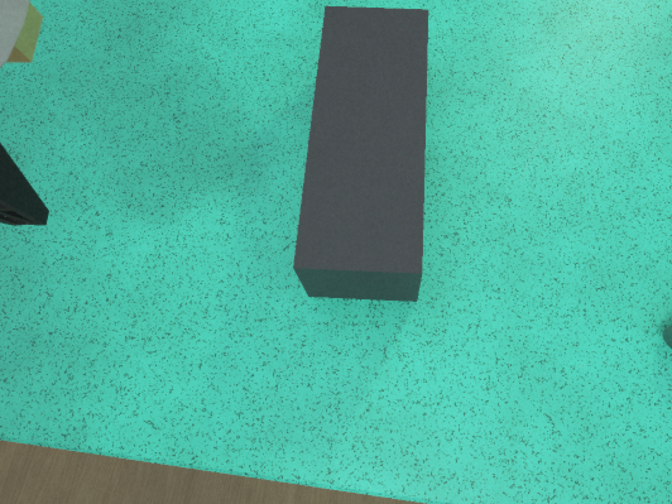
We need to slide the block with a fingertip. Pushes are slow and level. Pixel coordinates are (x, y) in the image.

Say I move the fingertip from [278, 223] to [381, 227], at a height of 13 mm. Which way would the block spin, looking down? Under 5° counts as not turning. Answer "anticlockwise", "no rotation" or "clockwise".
anticlockwise
